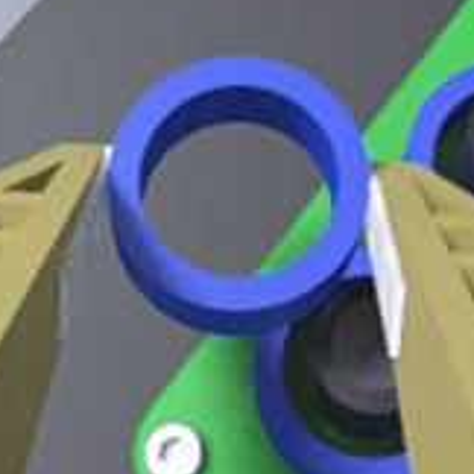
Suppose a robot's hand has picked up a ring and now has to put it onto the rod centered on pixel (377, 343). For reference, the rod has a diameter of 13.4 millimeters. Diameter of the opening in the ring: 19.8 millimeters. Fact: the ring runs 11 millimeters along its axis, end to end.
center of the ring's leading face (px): [237, 212]
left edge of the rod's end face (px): [332, 342]
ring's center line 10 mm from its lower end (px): [239, 180]
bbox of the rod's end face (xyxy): [332, 297, 422, 389]
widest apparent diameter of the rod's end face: 93 px
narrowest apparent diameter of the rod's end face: 89 px
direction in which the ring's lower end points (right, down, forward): [-0.07, 0.49, 0.87]
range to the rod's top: 16.5 cm
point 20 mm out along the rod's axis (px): [390, 298]
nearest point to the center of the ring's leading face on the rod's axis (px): [379, 335]
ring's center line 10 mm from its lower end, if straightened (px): [235, 183]
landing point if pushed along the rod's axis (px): [237, 222]
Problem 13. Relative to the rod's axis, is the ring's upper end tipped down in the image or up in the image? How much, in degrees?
up, 2.1°
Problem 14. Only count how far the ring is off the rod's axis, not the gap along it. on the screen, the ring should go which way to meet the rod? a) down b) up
a
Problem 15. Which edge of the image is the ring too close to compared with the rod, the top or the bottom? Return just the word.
top
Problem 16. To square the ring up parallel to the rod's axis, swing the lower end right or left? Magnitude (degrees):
right, 2.3°
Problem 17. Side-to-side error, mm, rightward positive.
-14.8 mm
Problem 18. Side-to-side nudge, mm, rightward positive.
14.8 mm
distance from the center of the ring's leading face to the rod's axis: 19.4 mm
